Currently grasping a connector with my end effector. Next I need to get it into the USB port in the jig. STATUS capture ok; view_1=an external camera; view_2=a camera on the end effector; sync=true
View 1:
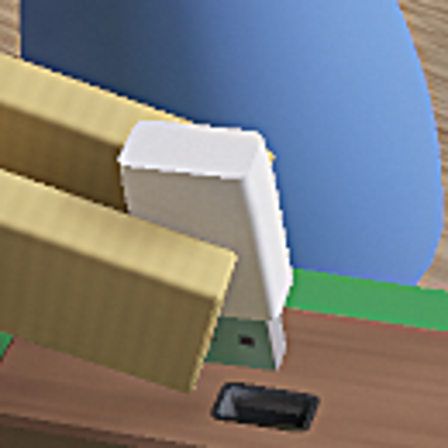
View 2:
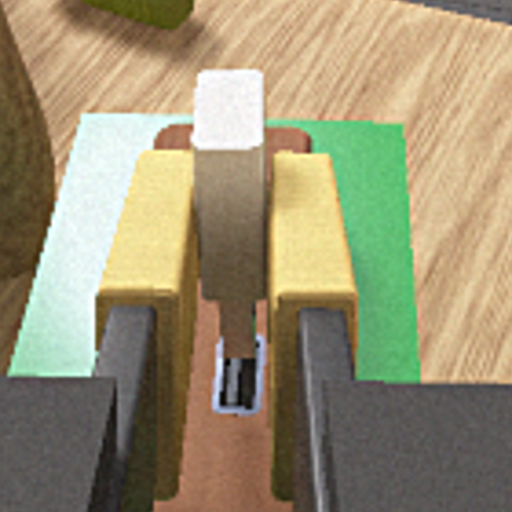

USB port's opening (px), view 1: (265, 407)
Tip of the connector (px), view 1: (238, 354)
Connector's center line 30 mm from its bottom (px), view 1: (200, 188)
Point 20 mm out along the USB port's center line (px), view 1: (239, 311)
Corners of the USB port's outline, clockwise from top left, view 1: (228, 386), (313, 400), (302, 428), (216, 414)
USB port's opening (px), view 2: (239, 372)
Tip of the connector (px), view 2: (239, 325)
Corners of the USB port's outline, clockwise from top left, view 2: (225, 338), (259, 339), (254, 409), (218, 407)
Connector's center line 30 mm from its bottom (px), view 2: (230, 149)
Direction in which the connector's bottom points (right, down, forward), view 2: [0.03, 0.84, 0.54]
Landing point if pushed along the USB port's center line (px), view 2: (240, 382)
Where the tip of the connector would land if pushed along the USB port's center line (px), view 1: (253, 407)
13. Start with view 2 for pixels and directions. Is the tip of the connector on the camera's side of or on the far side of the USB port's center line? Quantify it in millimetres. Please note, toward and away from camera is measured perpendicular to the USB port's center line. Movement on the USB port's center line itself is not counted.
Camera's side, 1.7 mm
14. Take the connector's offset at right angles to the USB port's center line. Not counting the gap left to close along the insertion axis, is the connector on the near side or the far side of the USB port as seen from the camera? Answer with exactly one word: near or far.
near
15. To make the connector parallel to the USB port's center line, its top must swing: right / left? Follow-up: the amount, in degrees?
Right, 1°
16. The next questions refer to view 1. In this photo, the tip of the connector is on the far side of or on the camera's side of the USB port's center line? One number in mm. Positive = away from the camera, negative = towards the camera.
0.6
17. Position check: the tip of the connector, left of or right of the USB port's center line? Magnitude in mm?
Left, 1.6 mm
